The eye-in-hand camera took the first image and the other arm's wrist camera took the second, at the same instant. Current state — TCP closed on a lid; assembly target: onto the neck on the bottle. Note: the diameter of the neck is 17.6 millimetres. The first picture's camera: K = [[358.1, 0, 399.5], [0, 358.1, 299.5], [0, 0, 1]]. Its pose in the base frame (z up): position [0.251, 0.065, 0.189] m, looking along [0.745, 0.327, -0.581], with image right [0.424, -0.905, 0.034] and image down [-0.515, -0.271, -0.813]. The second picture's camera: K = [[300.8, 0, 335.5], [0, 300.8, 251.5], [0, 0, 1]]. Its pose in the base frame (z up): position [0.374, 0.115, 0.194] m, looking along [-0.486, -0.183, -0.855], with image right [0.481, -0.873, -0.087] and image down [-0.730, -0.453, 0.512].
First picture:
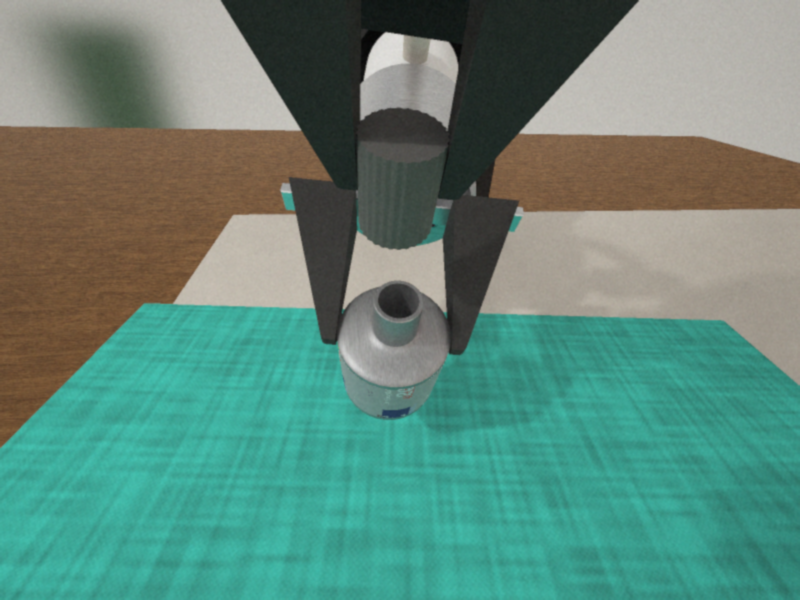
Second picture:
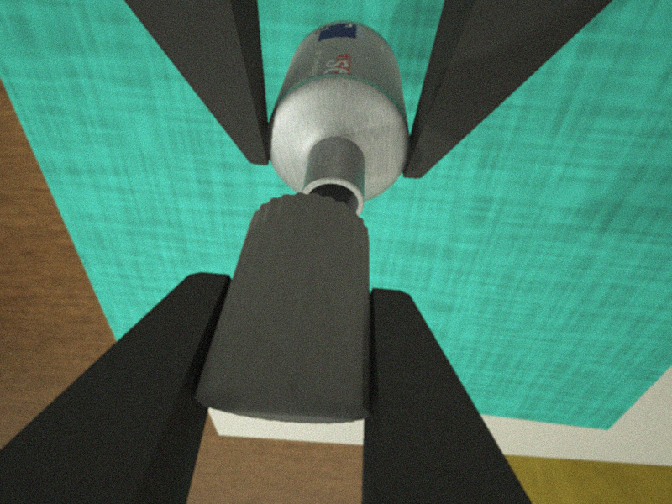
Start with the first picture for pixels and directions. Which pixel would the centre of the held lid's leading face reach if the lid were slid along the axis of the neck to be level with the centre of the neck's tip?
(391, 269)
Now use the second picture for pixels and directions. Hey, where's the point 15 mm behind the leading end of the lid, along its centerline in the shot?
(299, 308)
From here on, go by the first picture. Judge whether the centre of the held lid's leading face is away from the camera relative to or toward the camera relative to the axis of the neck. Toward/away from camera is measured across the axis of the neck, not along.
Away
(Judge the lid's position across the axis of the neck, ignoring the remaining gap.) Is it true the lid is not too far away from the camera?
No
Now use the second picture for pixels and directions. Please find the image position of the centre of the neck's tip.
(332, 204)
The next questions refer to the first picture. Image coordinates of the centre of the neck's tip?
(398, 300)
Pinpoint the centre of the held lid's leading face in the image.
(395, 222)
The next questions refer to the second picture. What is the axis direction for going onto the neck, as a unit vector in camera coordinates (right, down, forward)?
[0.06, -0.79, 0.61]
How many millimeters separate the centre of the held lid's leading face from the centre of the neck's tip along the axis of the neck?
24 mm
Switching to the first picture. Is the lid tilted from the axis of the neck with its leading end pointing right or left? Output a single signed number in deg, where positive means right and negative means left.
0
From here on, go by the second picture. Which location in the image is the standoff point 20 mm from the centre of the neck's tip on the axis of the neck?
(326, 263)
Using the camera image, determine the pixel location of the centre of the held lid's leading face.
(309, 237)
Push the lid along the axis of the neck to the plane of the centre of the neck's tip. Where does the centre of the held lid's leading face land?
(321, 161)
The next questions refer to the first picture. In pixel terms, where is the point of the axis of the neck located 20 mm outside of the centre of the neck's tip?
(403, 264)
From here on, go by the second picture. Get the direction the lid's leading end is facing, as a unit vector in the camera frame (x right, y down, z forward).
[0.06, -0.79, 0.61]
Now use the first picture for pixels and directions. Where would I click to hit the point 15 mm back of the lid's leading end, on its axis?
(398, 182)
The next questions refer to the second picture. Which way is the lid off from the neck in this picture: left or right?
left
